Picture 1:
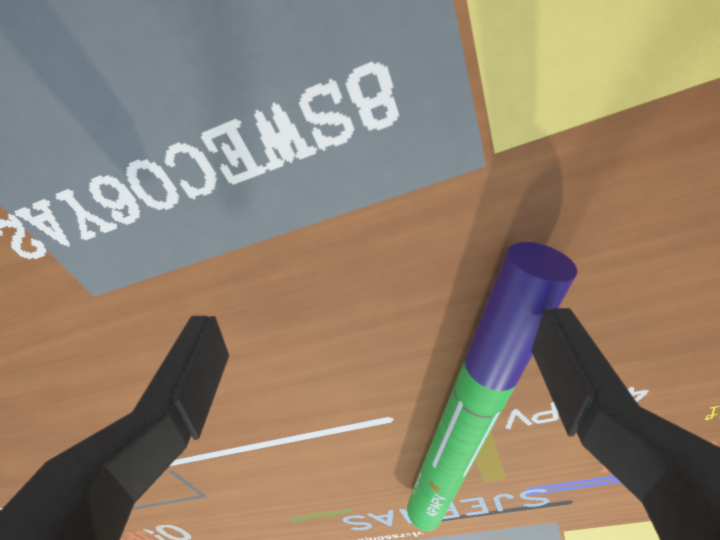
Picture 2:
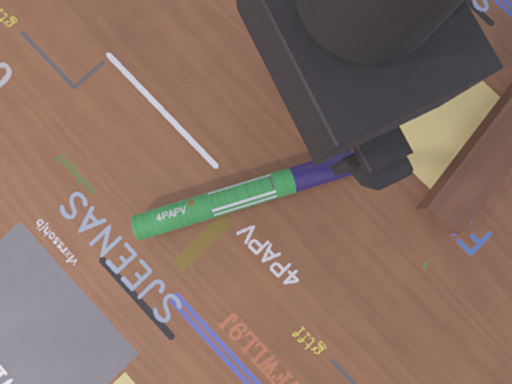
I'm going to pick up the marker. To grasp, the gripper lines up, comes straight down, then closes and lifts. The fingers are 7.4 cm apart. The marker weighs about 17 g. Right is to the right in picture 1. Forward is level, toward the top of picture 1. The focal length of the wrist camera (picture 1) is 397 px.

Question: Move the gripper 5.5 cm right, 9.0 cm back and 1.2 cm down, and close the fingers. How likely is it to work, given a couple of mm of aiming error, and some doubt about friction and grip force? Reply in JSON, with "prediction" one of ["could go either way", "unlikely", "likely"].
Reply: {"prediction": "could go either way"}

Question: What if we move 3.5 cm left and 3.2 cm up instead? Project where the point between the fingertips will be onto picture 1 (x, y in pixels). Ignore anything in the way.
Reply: (178, 467)

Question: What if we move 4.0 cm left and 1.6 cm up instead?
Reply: (184, 387)
